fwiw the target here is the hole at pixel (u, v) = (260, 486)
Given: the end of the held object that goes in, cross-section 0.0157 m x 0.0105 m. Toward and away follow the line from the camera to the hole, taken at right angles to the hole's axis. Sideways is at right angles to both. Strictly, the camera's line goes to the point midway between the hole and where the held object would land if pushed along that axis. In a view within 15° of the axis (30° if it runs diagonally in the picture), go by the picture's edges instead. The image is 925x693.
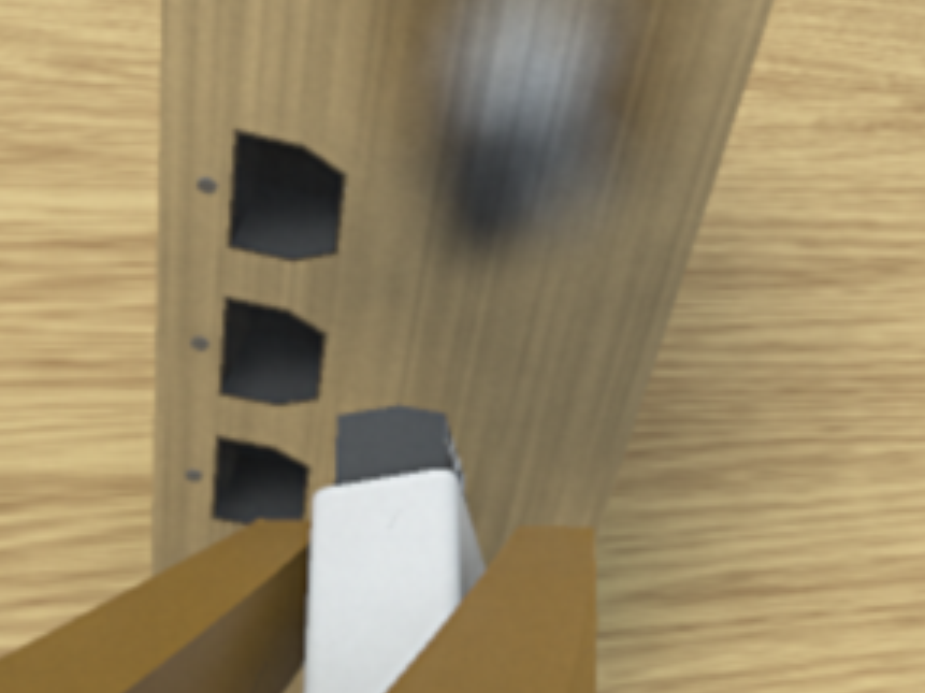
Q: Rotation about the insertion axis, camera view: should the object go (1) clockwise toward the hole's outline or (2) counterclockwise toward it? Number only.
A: 1

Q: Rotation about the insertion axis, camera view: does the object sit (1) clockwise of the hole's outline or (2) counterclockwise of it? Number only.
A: 2

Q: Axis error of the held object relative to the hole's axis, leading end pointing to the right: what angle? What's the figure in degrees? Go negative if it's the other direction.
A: -12

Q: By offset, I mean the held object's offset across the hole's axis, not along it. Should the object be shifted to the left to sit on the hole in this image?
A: Yes

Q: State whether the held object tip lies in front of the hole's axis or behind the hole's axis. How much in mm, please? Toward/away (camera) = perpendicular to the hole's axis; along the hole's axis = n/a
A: 38.0 mm in front

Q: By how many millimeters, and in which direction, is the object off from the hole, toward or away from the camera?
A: 38.0 mm toward the camera

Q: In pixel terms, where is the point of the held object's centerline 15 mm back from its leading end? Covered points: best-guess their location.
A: (405, 568)

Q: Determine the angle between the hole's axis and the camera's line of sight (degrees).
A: 52

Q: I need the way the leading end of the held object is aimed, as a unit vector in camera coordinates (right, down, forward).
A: [-0.21, -0.69, 0.69]

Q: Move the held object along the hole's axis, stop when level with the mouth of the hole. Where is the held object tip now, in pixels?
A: (441, 322)

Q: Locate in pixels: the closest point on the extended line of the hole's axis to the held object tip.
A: (212, 616)
